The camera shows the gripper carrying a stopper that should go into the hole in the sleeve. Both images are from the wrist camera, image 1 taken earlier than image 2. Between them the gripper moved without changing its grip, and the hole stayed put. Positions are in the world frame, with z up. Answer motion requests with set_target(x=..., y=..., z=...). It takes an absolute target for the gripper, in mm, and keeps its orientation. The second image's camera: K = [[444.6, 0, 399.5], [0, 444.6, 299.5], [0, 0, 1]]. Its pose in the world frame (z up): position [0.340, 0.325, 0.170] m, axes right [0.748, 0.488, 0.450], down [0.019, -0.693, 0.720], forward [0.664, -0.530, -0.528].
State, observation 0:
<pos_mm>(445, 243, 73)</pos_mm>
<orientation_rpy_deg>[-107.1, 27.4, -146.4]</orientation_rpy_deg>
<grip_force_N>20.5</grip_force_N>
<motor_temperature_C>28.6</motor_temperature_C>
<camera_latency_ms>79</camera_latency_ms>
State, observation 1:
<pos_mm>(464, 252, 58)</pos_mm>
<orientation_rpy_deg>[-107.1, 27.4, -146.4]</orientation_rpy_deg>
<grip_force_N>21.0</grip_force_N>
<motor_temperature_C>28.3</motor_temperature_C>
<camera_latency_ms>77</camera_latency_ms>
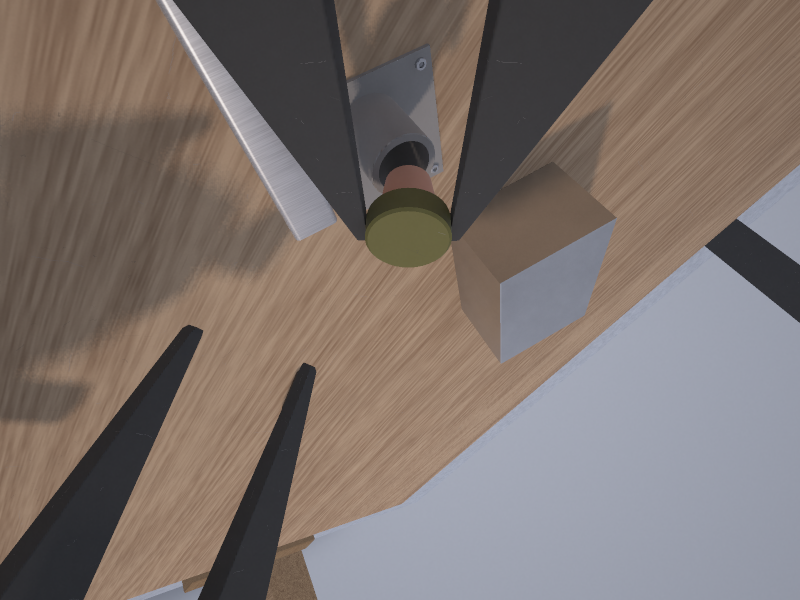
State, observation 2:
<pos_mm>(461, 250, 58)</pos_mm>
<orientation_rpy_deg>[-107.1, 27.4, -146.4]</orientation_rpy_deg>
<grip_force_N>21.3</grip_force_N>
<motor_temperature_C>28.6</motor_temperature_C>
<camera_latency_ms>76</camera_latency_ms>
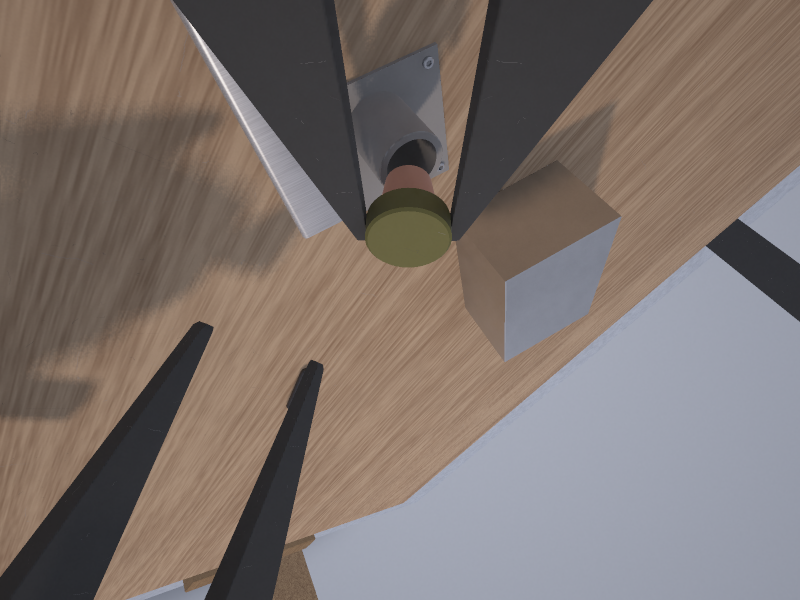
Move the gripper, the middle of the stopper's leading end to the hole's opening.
set_target(x=463, y=256, z=52)
